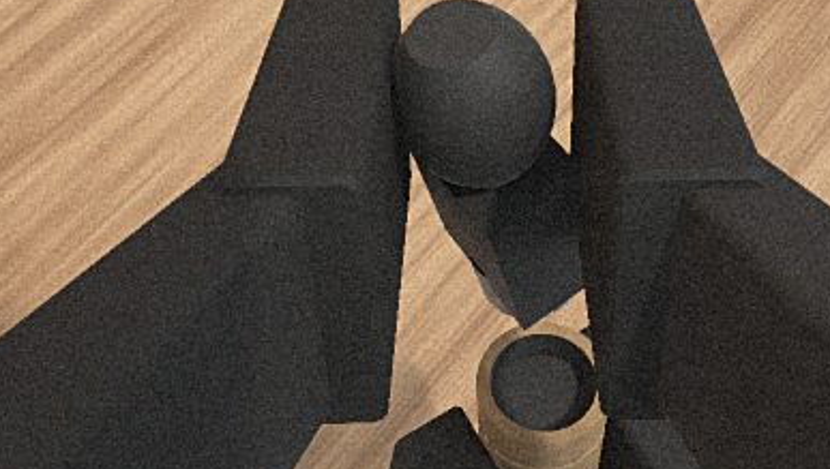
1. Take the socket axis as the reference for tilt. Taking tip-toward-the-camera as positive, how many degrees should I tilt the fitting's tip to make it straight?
7 degrees
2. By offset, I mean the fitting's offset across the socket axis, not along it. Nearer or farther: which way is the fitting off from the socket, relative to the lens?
Farther
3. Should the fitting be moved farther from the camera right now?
No
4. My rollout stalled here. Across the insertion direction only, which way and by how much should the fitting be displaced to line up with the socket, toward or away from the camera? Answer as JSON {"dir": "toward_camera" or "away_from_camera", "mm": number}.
{"dir": "toward_camera", "mm": 4}
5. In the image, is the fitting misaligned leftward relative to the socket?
Yes
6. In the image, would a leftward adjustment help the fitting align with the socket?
No
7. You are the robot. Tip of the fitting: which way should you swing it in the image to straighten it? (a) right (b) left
b
